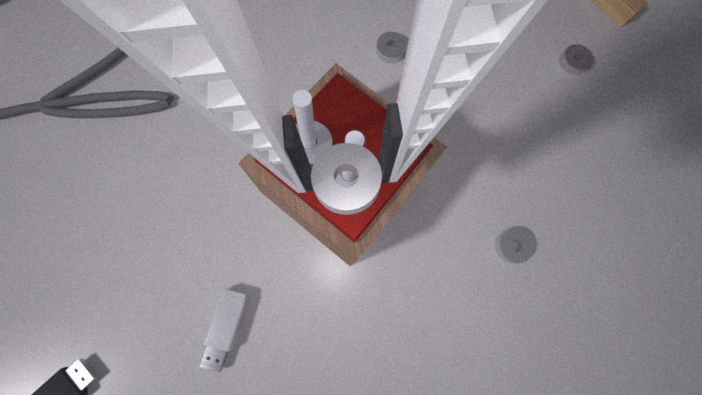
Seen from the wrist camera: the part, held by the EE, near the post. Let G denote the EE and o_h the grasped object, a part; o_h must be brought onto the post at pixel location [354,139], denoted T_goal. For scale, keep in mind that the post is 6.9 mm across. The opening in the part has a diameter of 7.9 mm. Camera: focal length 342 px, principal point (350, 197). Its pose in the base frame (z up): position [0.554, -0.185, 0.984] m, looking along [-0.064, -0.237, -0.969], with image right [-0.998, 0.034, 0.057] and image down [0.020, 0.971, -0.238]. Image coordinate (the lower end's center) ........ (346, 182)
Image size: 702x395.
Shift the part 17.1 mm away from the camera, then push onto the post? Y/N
No. Tilt the part's rear end 4° right, pivoting on its lower end. Then make that move, and push it straight on.
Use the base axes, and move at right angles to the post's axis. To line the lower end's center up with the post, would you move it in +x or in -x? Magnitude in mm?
-x, 3.6 mm
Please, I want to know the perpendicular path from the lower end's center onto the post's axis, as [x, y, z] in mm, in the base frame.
[-3.6, -16.8, 0.0]
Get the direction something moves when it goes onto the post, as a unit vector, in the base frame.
[0.00, 0.00, -1.00]
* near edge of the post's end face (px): (353, 148)
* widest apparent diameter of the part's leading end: 67 px
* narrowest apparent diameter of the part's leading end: 63 px
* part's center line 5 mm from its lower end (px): (346, 177)
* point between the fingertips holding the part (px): (346, 175)
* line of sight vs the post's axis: 24°
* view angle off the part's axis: 18°
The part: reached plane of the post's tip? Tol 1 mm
no
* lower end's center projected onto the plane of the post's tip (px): (346, 185)
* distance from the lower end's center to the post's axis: 17.1 mm
